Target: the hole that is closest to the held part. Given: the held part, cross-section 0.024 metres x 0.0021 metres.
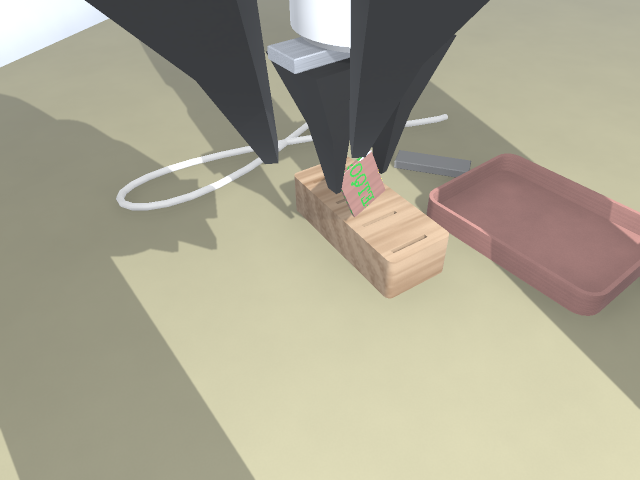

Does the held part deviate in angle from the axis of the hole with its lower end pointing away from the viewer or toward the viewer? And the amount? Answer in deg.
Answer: 14° away
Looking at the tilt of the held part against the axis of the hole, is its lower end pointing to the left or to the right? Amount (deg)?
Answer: 17° right
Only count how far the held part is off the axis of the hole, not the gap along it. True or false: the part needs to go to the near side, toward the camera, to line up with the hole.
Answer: False
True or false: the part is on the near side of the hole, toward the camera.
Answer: True
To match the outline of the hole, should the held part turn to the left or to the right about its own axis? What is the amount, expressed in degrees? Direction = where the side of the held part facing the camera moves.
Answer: 4° left
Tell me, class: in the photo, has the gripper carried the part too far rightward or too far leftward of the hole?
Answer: It has carried it too far leftward.
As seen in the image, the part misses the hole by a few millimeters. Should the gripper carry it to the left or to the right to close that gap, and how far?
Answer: To the right, 6.4 mm
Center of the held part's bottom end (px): (369, 203)
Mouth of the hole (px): (379, 218)
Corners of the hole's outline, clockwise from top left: (361, 224), (394, 210), (397, 212), (363, 227)
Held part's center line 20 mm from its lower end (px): (359, 179)
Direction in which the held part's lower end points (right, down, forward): [0.33, 0.59, 0.73]
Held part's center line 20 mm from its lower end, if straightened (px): (370, 173)
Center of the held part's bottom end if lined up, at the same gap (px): (380, 198)
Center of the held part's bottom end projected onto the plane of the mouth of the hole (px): (368, 223)
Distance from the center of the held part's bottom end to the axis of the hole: 0.0079 m
